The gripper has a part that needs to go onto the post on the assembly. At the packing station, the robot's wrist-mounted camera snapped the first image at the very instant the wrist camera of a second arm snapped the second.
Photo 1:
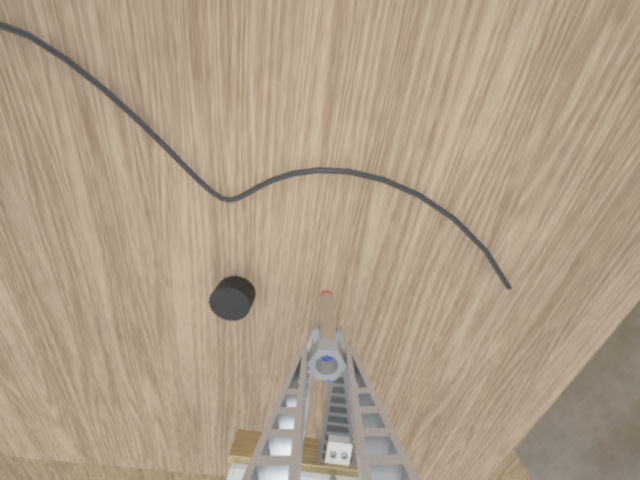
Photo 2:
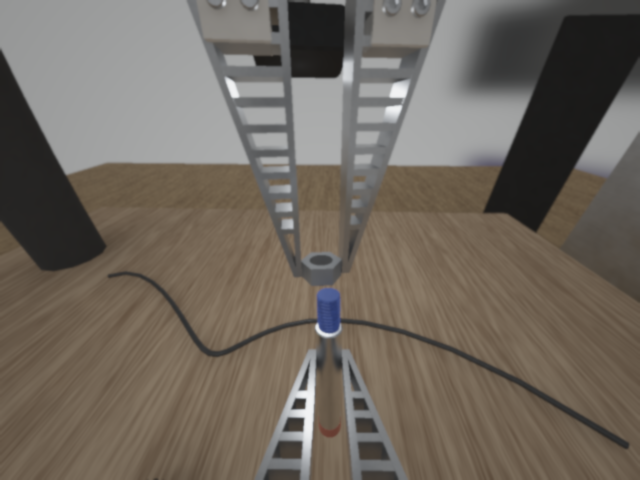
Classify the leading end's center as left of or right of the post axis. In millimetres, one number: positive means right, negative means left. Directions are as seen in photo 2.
-2.9
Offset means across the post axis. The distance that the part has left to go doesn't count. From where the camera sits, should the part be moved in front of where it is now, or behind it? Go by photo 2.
in front
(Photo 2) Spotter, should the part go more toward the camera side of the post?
Yes
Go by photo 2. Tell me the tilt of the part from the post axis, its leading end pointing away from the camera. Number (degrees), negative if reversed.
0
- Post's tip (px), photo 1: (329, 374)
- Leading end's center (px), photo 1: (326, 352)
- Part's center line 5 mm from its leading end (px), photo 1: (326, 359)
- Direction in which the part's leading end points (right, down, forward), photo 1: [0.01, -0.22, 0.98]
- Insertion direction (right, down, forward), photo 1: [0.01, -0.22, 0.98]
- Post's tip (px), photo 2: (328, 294)
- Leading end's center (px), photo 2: (321, 276)
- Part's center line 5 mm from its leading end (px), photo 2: (321, 266)
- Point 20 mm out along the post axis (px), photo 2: (328, 249)
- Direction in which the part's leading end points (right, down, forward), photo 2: [0.02, 0.92, 0.38]
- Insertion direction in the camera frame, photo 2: [0.02, 0.92, 0.38]
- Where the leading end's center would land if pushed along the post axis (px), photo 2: (321, 277)
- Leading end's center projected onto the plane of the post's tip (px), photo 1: (326, 351)
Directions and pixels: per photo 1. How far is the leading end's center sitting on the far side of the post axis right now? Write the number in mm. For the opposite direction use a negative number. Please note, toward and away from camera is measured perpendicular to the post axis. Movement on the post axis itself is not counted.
-13.4
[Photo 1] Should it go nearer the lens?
No
